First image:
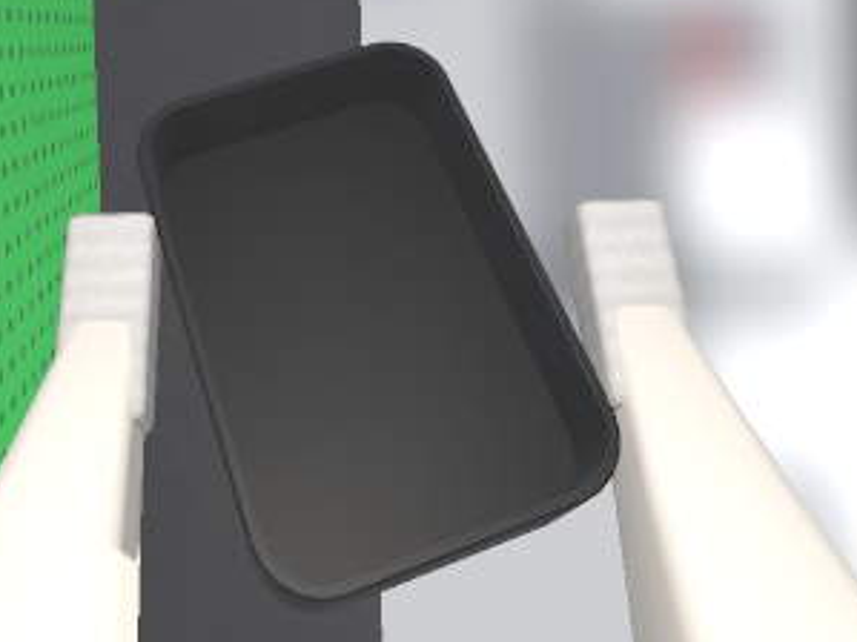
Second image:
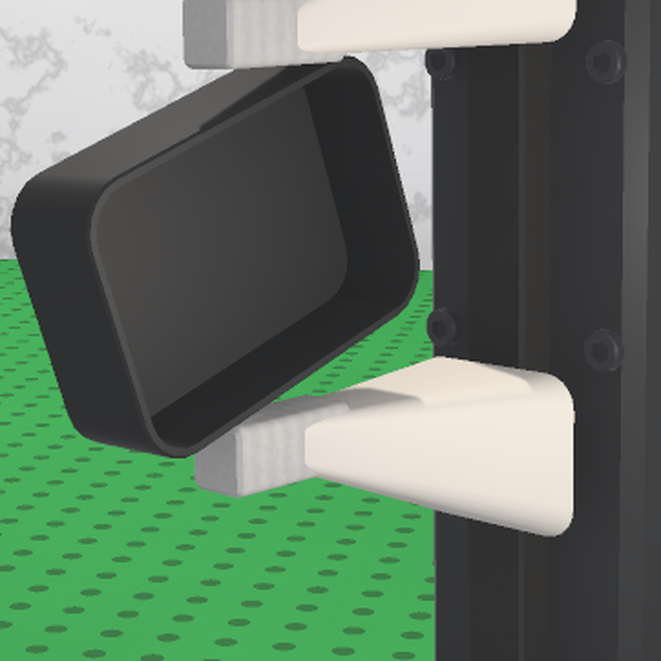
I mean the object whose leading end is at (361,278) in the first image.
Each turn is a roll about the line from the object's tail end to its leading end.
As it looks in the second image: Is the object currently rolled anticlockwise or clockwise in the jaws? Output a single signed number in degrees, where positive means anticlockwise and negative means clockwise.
18

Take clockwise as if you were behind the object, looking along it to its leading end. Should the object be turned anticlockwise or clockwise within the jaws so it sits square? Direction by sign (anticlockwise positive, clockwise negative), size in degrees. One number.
18

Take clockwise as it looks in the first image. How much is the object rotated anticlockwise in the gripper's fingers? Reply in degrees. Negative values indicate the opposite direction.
18

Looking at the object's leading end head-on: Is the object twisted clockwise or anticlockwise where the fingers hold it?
Anticlockwise

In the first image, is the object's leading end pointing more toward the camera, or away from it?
Toward
